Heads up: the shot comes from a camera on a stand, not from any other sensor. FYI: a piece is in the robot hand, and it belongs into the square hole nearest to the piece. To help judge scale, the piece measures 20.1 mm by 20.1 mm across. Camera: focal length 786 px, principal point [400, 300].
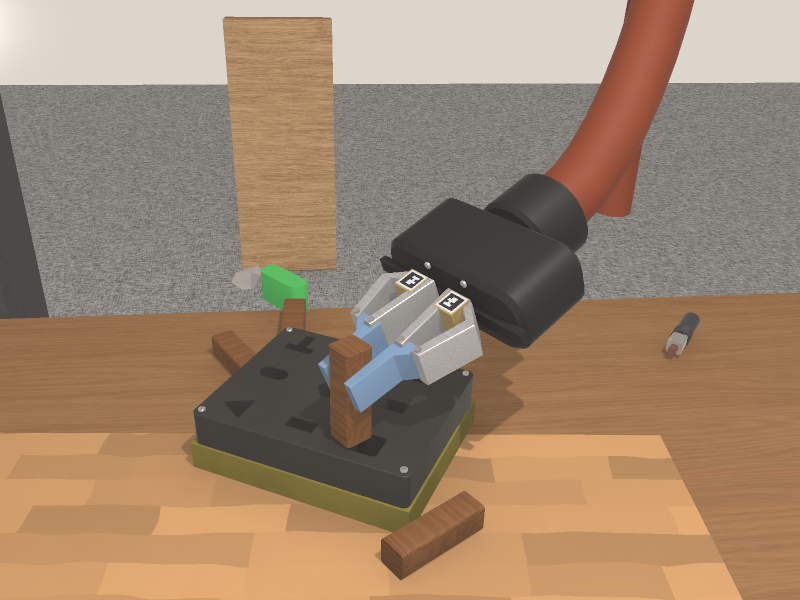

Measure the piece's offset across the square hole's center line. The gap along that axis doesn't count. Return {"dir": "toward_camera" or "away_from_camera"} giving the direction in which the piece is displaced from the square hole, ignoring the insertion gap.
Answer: {"dir": "away_from_camera"}
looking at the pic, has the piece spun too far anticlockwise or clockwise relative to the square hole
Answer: clockwise
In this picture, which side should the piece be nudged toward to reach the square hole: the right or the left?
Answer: It should be nudged toward the right.
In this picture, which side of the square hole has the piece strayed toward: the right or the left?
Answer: It has strayed toward the left.
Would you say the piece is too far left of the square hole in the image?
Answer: Yes
